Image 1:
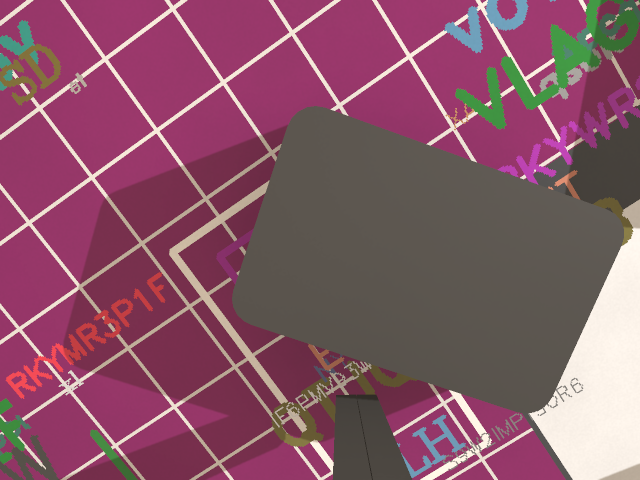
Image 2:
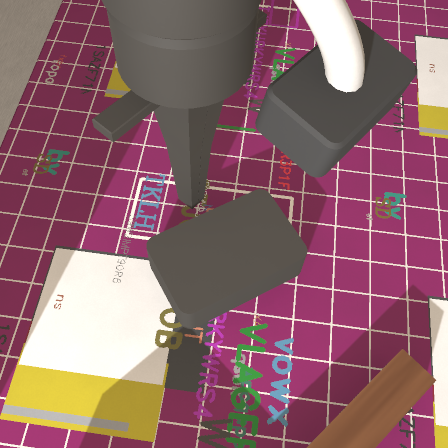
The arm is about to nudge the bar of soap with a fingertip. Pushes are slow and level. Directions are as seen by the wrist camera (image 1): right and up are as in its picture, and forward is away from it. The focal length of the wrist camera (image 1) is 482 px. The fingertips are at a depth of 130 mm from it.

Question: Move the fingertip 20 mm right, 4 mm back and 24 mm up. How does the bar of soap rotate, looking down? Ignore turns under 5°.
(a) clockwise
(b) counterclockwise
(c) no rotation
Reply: b

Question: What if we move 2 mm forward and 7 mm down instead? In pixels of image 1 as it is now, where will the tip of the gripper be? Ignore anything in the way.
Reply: (355, 435)

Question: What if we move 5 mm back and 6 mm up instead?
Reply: (356, 393)

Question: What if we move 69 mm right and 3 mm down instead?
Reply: (611, 423)
